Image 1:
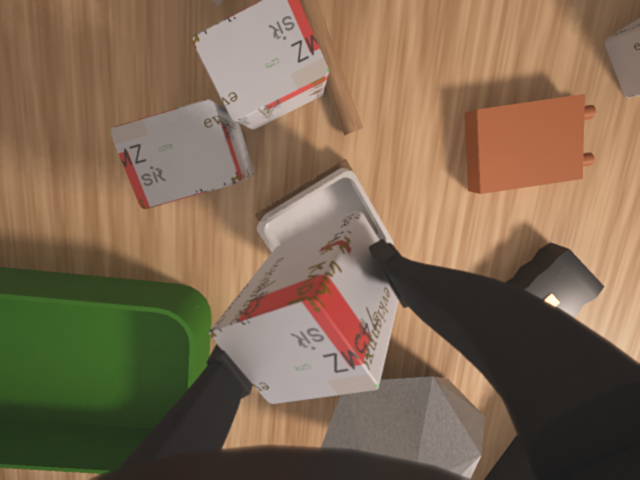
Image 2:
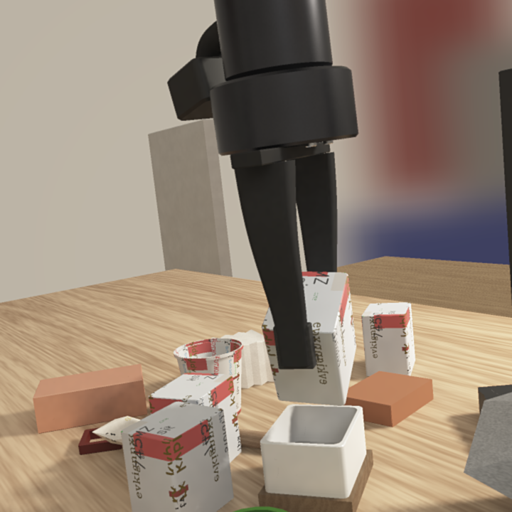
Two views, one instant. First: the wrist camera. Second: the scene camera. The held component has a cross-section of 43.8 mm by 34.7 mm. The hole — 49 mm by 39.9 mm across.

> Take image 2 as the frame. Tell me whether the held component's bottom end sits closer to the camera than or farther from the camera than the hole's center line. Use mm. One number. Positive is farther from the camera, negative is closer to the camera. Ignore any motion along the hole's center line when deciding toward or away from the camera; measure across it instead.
-1.8
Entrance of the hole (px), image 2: (313, 423)
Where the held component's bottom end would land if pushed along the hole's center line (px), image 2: (323, 424)

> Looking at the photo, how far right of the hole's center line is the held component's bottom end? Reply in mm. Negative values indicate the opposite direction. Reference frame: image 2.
5.3
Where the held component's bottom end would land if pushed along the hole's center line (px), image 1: (331, 246)

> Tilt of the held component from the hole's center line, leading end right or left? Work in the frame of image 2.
Right

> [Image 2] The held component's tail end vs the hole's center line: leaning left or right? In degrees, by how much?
Left, 3°
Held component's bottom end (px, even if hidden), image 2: (318, 371)

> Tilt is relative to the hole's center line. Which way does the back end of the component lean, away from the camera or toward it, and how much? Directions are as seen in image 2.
Toward the camera, 28 degrees.

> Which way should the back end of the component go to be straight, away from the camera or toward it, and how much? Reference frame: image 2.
Away from the camera, 28 degrees.

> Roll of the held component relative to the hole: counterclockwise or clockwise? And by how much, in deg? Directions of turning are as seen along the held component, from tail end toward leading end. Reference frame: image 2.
Counterclockwise, 1°

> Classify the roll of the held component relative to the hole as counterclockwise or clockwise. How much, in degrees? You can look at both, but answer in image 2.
Counterclockwise, 1°
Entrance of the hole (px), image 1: (326, 236)
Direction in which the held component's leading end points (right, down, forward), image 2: [0.17, 0.80, 0.58]
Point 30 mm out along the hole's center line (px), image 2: (307, 369)
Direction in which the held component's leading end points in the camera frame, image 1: [0.32, -0.51, 0.80]
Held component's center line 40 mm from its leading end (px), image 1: (300, 334)
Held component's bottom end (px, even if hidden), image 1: (336, 263)
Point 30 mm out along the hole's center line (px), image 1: (330, 252)
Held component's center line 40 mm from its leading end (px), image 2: (308, 315)
